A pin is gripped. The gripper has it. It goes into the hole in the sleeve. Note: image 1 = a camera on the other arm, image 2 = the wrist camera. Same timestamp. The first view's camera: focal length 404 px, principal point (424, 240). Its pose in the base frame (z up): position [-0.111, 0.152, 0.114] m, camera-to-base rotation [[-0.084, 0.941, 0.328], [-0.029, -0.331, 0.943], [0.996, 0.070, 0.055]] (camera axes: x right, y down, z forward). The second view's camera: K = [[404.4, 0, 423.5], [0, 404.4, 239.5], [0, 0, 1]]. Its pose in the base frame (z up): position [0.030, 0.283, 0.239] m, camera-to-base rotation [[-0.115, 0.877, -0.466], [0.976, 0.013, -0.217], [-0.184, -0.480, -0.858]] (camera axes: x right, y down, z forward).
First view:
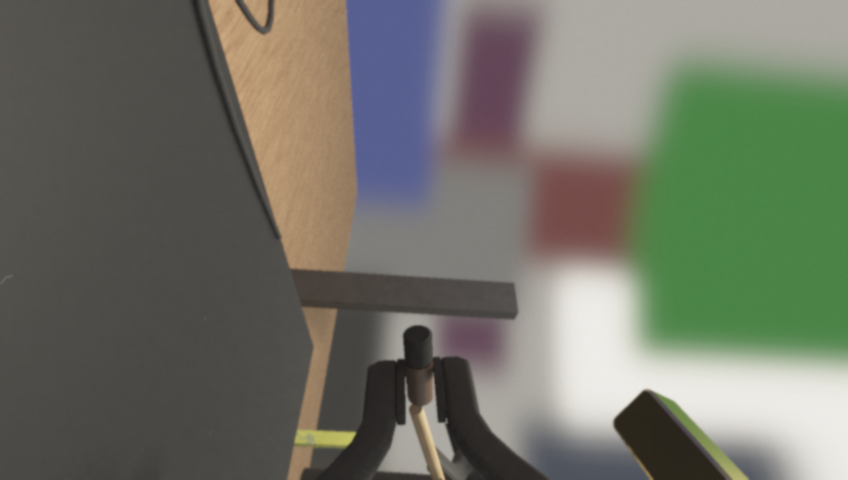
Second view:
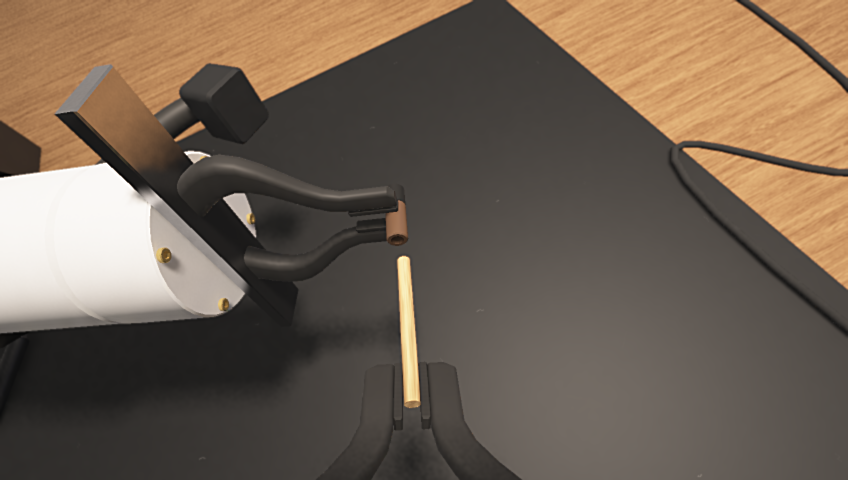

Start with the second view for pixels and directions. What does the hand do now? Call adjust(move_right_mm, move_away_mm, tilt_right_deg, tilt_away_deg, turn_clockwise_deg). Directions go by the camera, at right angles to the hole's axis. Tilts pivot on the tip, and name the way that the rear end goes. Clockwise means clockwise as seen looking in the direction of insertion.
adjust(-1.6, -1.3, 0, 9, 0)
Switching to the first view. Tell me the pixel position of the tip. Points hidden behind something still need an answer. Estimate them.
(415, 408)
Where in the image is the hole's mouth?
(420, 395)
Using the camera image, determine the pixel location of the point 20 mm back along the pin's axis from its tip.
(427, 445)
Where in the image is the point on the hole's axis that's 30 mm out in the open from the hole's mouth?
(423, 455)
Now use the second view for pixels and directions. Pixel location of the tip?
(403, 260)
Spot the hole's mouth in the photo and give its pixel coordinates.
(397, 240)
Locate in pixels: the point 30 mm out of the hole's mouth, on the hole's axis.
(402, 320)
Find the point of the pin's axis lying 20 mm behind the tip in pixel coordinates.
(406, 310)
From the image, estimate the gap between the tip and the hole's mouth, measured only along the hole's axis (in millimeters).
7.7 mm
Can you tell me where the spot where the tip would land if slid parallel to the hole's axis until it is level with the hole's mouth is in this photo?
(402, 242)
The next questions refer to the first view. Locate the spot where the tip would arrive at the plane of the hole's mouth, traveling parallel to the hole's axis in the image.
(414, 391)
